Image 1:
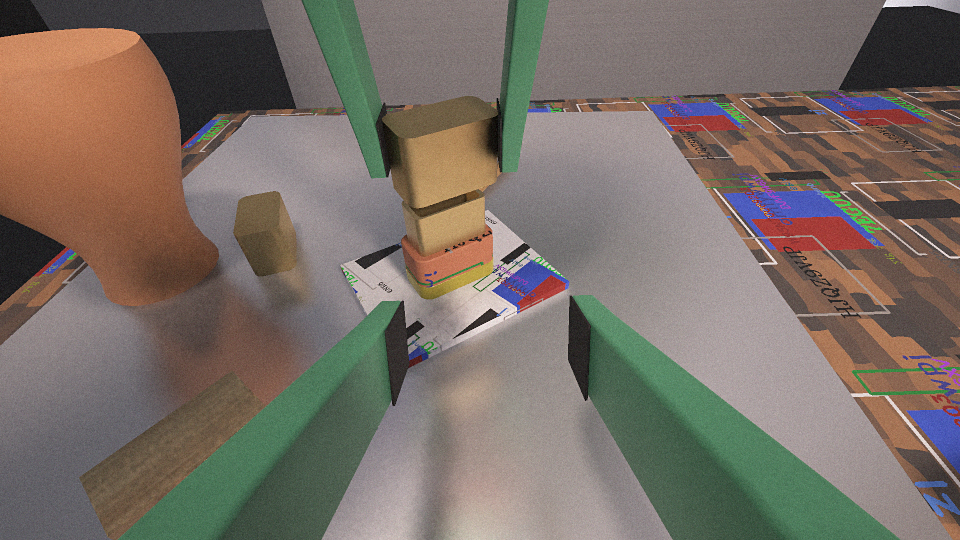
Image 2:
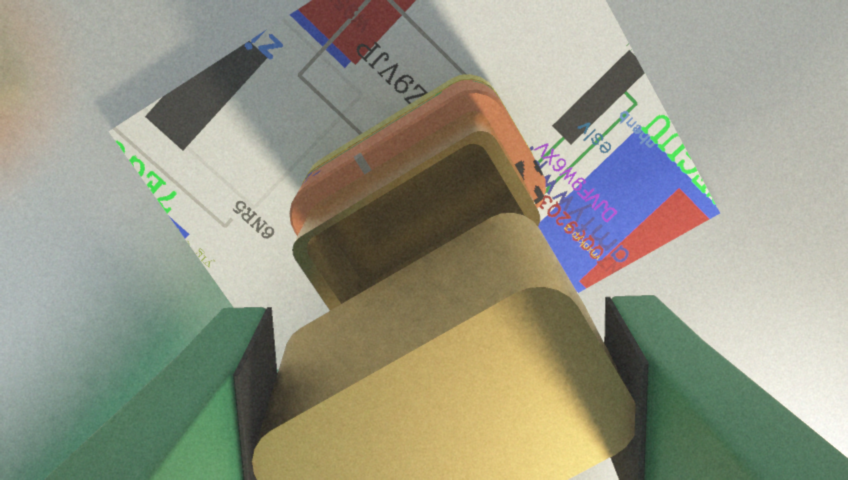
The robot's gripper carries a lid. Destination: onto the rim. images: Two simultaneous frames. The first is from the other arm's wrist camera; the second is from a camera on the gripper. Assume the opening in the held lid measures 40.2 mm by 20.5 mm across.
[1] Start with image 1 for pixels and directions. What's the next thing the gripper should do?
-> Shift the lid 1.9 mm left and 12.4 mm farther from the camera. Then guide it straight on.
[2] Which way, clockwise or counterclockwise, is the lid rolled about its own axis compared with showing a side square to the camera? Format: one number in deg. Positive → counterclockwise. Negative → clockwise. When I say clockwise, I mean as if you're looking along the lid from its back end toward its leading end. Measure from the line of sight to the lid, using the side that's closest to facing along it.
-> +26
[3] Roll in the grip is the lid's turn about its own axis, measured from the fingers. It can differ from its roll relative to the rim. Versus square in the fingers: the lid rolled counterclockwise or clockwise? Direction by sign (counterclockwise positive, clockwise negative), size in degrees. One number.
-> +29
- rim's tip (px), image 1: (443, 198)
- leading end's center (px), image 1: (445, 182)
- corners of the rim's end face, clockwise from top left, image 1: (399, 201), (467, 179), (486, 195), (416, 221)
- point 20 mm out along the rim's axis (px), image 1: (439, 162)
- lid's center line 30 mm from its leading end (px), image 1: (441, 119)
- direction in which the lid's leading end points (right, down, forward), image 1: [0.00, 0.72, 0.69]
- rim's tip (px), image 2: (415, 235)
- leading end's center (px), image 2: (435, 337)
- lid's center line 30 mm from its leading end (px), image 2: (444, 435)
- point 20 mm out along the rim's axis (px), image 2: (414, 271)
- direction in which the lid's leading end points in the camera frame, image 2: [-0.02, -0.30, 0.95]
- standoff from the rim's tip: 16.2 mm
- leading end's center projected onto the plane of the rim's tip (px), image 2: (434, 302)
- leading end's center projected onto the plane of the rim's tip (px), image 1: (448, 212)
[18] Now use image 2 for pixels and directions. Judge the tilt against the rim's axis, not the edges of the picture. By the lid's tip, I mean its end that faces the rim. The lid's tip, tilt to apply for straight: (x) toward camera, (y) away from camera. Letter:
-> y
